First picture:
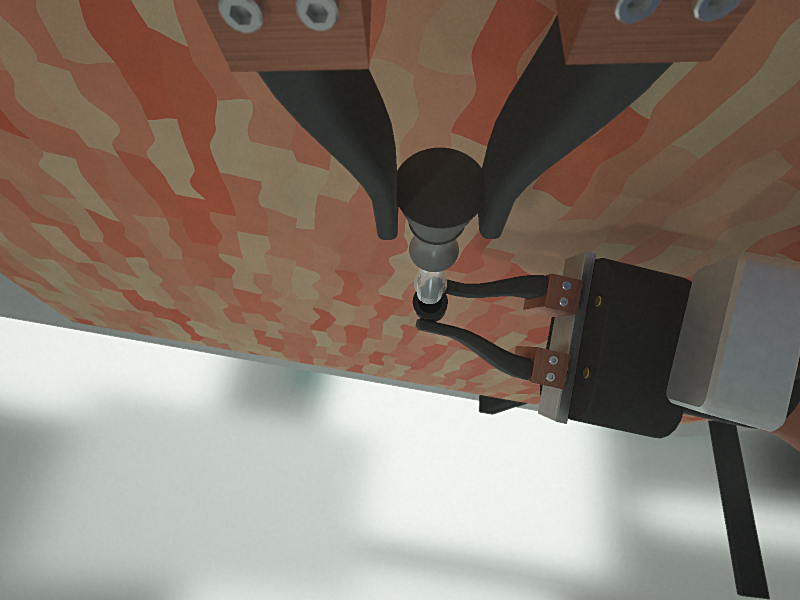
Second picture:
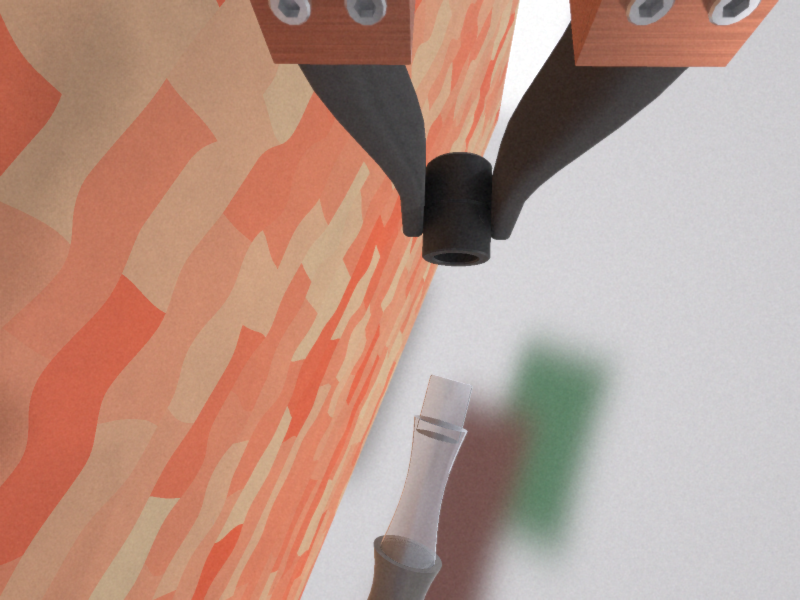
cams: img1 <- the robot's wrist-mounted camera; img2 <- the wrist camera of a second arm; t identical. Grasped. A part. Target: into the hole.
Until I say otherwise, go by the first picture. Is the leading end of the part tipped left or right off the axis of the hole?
left
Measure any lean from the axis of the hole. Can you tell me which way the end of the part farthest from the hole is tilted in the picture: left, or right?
Right
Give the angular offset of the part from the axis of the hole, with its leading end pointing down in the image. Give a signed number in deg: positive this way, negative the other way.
12
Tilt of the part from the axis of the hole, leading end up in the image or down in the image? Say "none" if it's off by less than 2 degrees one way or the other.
down
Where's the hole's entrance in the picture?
(430, 301)
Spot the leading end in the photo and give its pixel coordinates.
(429, 292)
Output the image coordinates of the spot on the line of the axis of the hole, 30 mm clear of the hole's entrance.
(429, 292)
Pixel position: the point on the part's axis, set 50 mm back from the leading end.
(435, 232)
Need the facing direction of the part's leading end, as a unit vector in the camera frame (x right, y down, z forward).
[0.03, 0.33, 0.94]
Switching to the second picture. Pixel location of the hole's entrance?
(455, 259)
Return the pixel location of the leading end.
(451, 379)
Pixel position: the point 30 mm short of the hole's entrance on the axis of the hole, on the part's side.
(451, 384)
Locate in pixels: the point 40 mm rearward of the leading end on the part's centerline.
(406, 557)
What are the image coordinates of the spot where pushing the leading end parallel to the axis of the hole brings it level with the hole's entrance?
(455, 258)
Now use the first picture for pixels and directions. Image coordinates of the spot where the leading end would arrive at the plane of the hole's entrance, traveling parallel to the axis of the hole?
(430, 301)
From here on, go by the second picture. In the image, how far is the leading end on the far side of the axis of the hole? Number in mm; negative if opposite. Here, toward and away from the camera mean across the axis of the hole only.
-0.1
